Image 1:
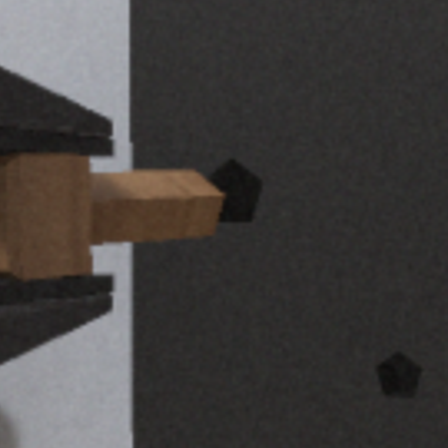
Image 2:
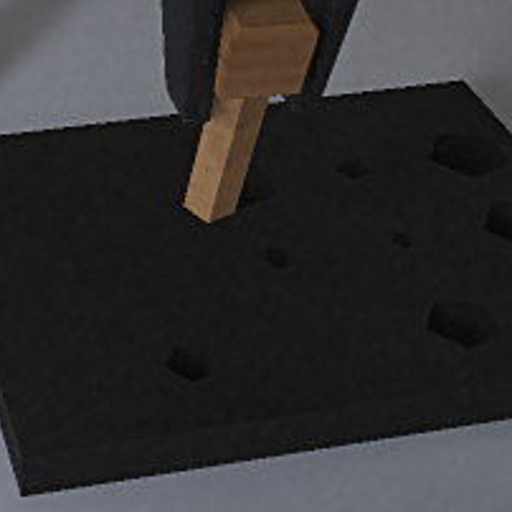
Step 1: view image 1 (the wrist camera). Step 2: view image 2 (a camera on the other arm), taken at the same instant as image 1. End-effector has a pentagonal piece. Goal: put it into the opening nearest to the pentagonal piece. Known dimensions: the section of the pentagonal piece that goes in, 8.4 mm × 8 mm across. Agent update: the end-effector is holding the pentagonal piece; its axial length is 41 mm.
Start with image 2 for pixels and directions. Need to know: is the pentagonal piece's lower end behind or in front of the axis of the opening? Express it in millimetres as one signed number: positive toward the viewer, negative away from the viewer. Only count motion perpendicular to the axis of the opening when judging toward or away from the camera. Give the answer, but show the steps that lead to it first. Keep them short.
Image 2: tip at [208, 205], opening at [192, 362]
Image 1: tip at [197, 206], opening at [231, 193]
Let g be the gap along the axis, d the offset away from image 2's camera, and s the offset to the right in image 2
s ≈ -0.9 mm
In image 2 it looks 26.1 mm out along the axis: 0.74 g + 0.68 d = 26.1
In image 1 it looks 4.2 mm out along the axis: 0.38 g - 0.87 d + 0.33 s = 4.2
Solving: g = 28.6 mm, d = 7.3 mm
Answer: -7.3
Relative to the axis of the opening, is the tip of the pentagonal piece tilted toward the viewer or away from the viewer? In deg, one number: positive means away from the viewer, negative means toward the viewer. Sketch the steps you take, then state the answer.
Tip at [208, 205]
30 mm back along its center line: [247, 64]
If it were straight, that would be at [229, 43]
The difference has a component of 15.6 px toward the viewer
At about 3.4 px/mm, that's 15.6 / 3.4 = 4.6 mm
Its tail end leans asin(4.6 / 30) = 9° that way, so its tip points away from the viewer
Answer: 9
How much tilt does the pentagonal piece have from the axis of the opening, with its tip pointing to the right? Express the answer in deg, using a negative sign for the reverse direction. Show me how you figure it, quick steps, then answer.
Tip at [208, 205]
30 mm back along its center line: [247, 64]
If it were straight, that would be at [229, 43]
The difference has a component of 20.4 px to the right
At about 6.81 px/mm, that's 20.4 / 6.81 = 3.0 mm
Its tail end leans asin(3.0 / 30) = 6° that way, so its tip points to the left
Answer: -6
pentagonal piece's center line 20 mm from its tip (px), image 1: [97, 211]
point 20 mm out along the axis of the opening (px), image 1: [173, 191]
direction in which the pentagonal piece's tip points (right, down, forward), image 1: [0.46, -0.03, 0.89]
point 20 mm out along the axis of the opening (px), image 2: [204, 274]
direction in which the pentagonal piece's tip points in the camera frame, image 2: [-0.06, 0.61, 0.79]
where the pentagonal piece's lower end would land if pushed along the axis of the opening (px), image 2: [191, 334]
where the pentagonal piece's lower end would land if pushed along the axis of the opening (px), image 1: [278, 207]
